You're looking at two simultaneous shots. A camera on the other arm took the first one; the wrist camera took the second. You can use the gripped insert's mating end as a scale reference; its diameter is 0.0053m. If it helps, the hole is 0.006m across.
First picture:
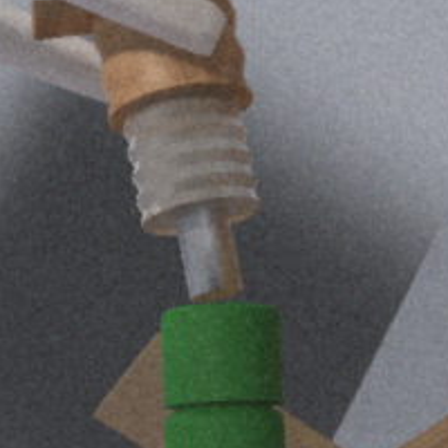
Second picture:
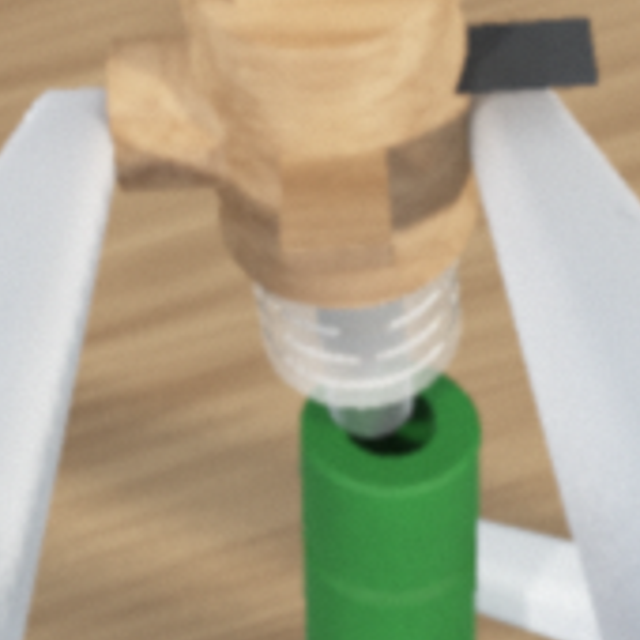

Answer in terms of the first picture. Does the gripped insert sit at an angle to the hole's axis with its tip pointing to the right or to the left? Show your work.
Tip at (217, 295)
20 mm back along its center line: (179, 104)
If it were straight, that would be at (209, 98)
The difference has a component of 30.2 px to the left
At about 9.95 px/mm, that's 30.2 / 9.95 = 3.0 mm
Its tail end leans asin(3.0 / 20) = 9° that way, so its tip points to the right
Answer: Right
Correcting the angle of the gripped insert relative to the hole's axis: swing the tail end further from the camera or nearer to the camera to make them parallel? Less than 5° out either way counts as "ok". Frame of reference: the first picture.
ok
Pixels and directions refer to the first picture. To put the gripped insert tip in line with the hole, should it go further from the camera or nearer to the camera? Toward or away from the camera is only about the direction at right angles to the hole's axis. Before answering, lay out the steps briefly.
The first picture: tip at (217, 295), hole at (220, 311)
The second picture: tip at (370, 402), hole at (389, 421)
Let g be the gap along the axis, d the offset away from the first picture's camera, and s the offset to the right in the first picture
s ≈ -0.2 mm
In the first picture it looks 1.6 mm out along the axis: 0.99 g - 0.14 d = 1.6
In the second picture it looks -1.2 mm across the axis (right is positive): -0.99 d + 0.12 s = -1.2
Solving: g = 1.8 mm, d = 1.2 mm
Answer: Nearer
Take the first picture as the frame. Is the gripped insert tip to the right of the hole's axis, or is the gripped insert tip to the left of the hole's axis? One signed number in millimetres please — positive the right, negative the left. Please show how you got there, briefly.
Tip at (217, 295), hole at (220, 311)
Gap along the axis ≈ 1.8 mm
Pushed straight in, it lands at (217, 313)
Its miss has a component of 2.5 px to the left
Scale that way ≈ 10.27 px/mm
Offset = 2.5 / 10.27 = 0.2 mm
Answer: -0.2
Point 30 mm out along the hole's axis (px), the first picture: (208, 15)
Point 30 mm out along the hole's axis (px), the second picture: (388, 46)
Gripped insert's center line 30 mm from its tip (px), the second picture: (331, 77)
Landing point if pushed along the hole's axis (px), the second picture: (370, 421)
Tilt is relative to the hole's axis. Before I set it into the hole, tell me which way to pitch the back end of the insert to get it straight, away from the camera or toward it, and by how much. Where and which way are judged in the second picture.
Away from the camera by 8°
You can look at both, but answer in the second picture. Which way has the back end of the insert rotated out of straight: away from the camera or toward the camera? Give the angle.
Toward the camera, 8°
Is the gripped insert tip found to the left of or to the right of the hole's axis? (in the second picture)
Left
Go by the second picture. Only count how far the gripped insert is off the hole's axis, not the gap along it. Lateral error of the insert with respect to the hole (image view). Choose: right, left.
Left
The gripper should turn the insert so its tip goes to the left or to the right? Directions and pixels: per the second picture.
So the tip goes to the left.
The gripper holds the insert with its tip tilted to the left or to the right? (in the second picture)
The tip is tilted to the right.
